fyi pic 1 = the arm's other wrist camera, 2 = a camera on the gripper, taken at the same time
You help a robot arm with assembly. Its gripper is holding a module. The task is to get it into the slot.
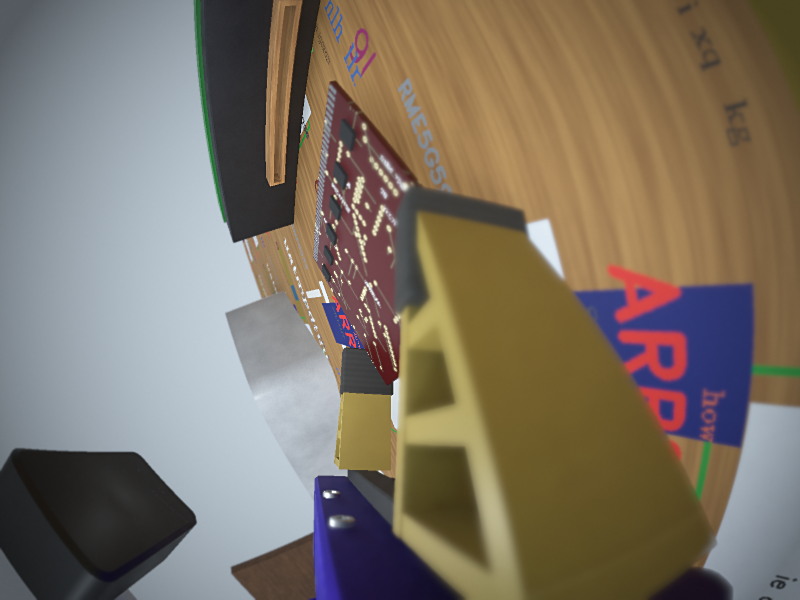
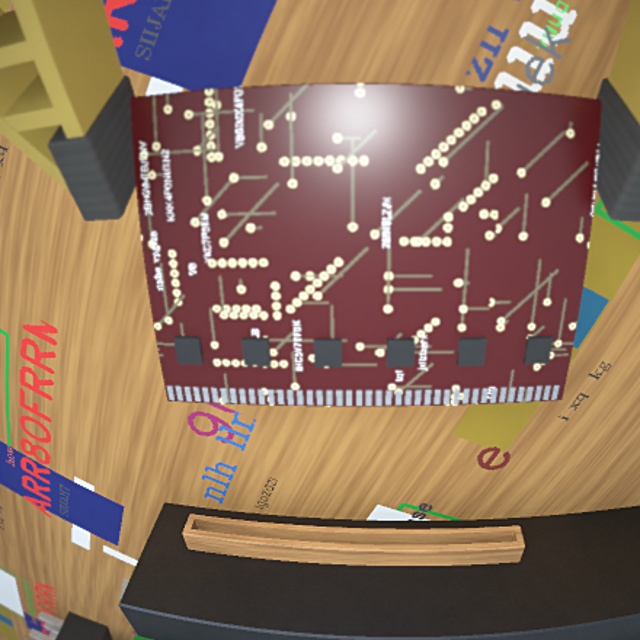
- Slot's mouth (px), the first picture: [280, 108]
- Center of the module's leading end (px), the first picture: [319, 192]
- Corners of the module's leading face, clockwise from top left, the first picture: [328, 87], [334, 86], [316, 253], [313, 254]
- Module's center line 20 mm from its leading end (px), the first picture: [347, 238]
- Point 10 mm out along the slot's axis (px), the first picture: [287, 122]
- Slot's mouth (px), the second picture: [351, 538]
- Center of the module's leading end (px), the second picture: [366, 404]
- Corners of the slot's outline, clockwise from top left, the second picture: [194, 519], [514, 530], [517, 541], [190, 529]
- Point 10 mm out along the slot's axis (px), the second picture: [351, 513]
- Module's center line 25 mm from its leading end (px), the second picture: [367, 291]
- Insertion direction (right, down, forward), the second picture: [0.01, 0.92, 0.40]
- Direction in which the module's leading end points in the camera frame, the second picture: [0.00, 0.94, 0.35]
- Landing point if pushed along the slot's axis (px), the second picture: [365, 538]
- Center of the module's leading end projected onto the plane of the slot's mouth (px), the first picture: [279, 115]
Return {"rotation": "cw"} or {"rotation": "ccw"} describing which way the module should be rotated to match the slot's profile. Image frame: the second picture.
{"rotation": "cw"}
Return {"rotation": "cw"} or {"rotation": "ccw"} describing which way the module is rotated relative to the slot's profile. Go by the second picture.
{"rotation": "ccw"}
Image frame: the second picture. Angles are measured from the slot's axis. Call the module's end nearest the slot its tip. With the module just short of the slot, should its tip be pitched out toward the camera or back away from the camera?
Back away from the camera
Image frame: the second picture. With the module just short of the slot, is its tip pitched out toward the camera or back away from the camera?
Out toward the camera
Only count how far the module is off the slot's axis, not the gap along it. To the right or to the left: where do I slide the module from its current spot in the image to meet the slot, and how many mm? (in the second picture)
To the left, 3.5 mm
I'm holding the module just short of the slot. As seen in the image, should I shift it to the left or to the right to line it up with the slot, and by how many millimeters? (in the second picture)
To the left, 3.5 mm
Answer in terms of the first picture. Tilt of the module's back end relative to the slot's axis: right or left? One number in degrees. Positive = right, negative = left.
+3
